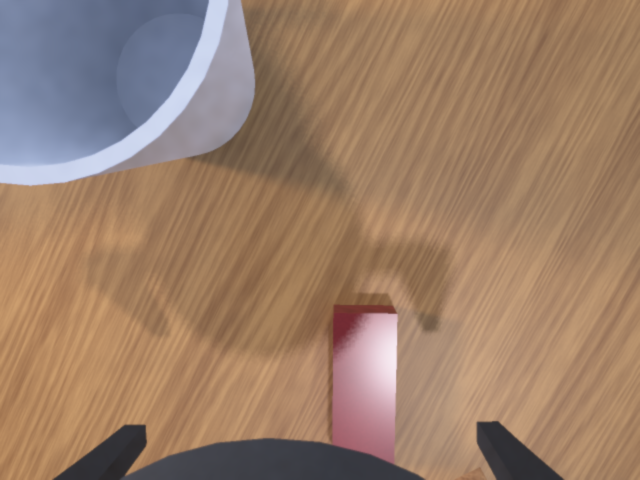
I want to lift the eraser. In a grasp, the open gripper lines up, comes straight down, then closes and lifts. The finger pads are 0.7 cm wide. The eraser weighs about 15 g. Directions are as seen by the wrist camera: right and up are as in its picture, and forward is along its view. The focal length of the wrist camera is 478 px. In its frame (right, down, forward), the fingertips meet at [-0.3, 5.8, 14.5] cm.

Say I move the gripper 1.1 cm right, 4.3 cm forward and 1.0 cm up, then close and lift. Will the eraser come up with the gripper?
Yes

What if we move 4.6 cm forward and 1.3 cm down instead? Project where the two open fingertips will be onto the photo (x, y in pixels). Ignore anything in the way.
[187, 420] and [438, 417]

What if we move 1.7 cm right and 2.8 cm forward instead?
[221, 402] and [498, 399]
